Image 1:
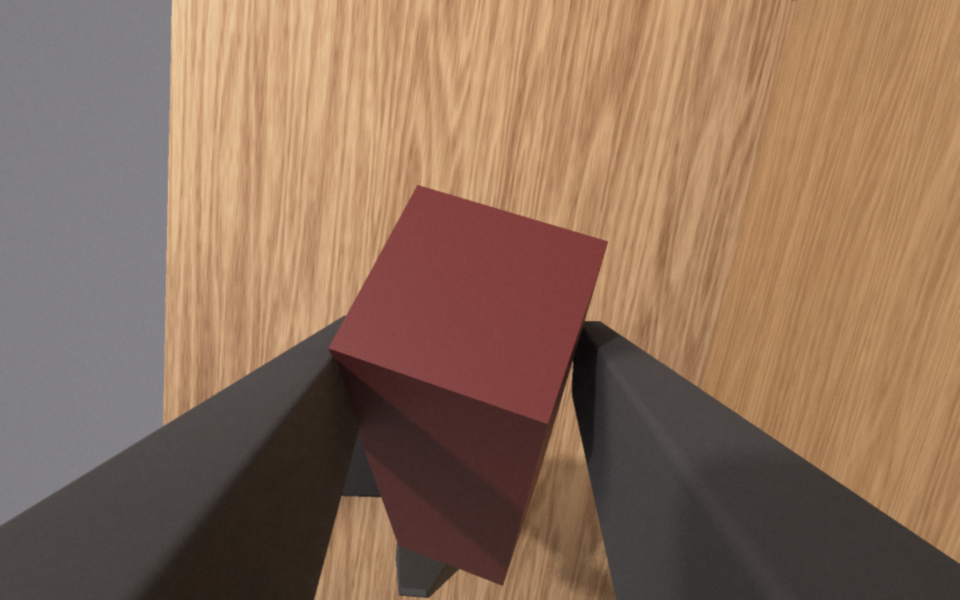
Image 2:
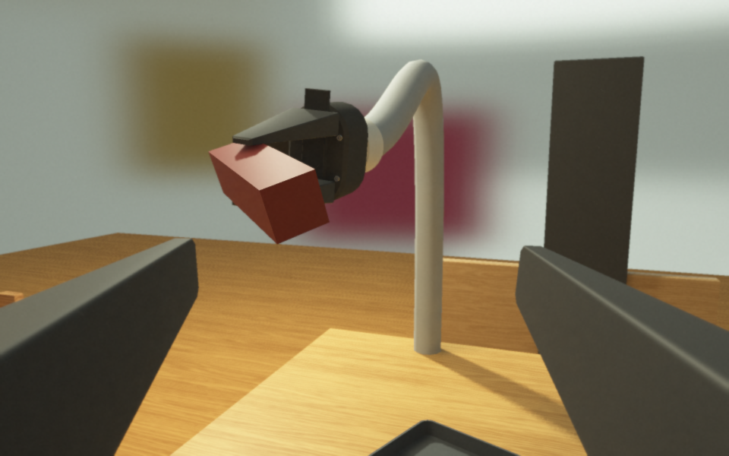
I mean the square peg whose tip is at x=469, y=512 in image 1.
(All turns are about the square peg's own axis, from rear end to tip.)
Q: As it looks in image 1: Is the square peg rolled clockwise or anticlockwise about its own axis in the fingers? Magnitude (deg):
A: Clockwise, 19°
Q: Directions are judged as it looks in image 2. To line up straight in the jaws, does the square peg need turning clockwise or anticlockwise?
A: Clockwise
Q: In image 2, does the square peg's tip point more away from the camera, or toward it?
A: Toward
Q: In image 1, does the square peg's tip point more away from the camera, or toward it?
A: Away
